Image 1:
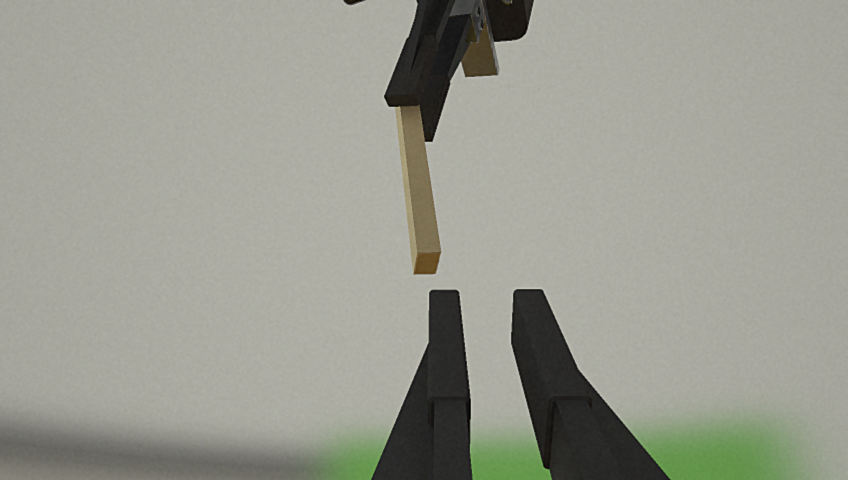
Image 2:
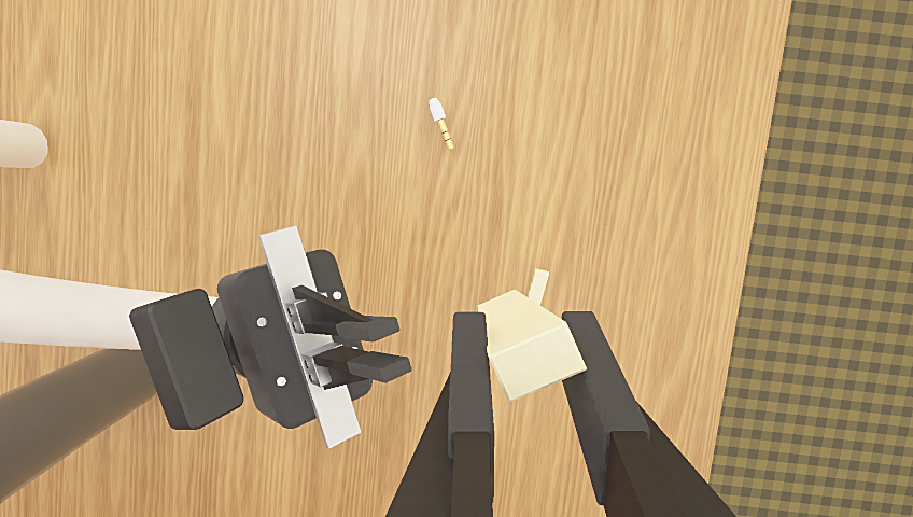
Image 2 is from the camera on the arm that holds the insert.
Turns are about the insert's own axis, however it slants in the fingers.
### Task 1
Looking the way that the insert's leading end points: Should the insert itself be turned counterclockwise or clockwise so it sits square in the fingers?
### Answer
Clockwise
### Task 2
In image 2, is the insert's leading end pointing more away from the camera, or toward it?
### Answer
Away
